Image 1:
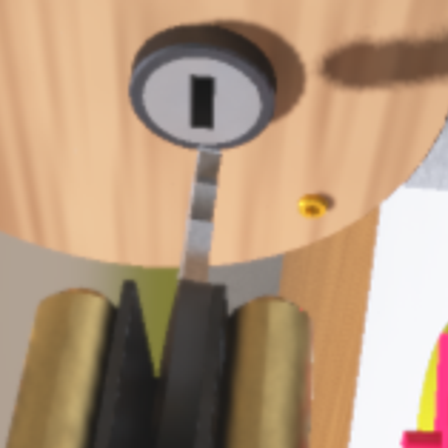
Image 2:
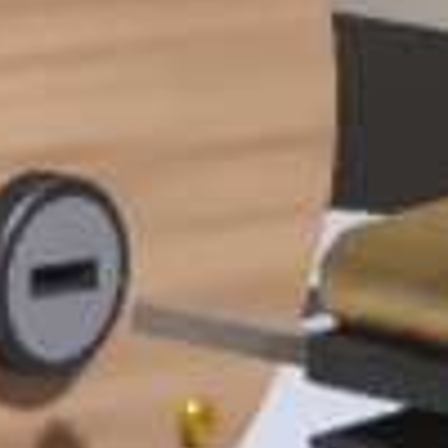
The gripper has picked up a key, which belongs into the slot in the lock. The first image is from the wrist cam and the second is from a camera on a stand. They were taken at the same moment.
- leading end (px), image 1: (208, 156)
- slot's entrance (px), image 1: (202, 102)
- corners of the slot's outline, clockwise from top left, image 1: (190, 74), (215, 76), (213, 129), (189, 127)
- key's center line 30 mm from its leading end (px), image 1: (181, 366)
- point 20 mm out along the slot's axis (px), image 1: (189, 224)
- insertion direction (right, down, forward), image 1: [-0.01, -0.82, 0.58]
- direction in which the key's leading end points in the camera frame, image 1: [0.02, -0.82, 0.57]
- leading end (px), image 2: (142, 312)
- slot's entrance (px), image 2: (63, 278)
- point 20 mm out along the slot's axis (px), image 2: (241, 320)
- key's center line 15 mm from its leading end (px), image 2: (277, 341)
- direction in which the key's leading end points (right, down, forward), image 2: [-0.58, -0.08, 0.81]
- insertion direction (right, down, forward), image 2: [-0.59, -0.10, 0.80]
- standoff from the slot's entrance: 9.1 mm
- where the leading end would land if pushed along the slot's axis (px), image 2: (63, 294)
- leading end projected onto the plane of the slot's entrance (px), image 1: (213, 103)

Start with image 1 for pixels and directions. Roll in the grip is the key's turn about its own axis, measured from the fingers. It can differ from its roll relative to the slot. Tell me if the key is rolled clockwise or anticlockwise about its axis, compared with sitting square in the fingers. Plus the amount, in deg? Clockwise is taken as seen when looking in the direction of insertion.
clockwise, 13°

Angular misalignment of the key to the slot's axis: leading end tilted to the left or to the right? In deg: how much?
right, 1°

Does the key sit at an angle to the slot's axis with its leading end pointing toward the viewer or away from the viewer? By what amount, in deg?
0°

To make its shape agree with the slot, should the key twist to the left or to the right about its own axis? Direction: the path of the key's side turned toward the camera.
left

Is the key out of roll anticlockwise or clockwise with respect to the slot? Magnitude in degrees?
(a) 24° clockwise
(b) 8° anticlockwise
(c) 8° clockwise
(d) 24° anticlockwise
c

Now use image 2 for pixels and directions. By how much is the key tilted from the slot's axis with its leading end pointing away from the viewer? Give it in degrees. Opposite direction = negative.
1

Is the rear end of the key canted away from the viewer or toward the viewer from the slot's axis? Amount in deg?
toward, 1°
